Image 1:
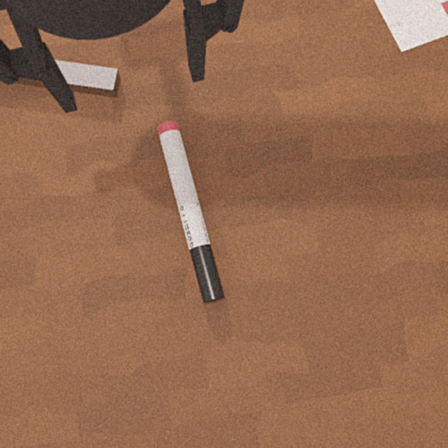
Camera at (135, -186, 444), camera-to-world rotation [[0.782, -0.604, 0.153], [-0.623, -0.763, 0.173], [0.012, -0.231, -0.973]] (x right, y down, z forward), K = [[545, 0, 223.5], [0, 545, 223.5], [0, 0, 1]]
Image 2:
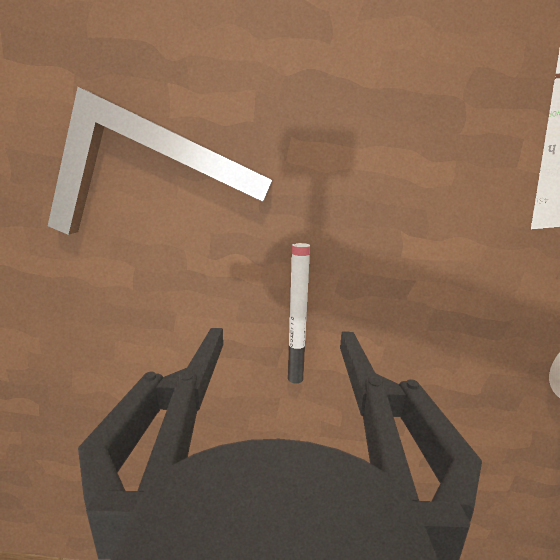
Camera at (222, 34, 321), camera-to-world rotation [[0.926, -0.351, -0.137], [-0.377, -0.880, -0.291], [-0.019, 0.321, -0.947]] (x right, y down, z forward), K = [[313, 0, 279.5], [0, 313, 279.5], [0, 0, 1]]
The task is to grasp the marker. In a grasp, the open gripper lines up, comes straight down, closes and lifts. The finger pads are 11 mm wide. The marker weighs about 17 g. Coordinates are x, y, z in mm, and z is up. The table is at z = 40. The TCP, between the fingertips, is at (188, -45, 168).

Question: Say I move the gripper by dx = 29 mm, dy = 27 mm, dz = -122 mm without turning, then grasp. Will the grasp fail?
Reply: Yes
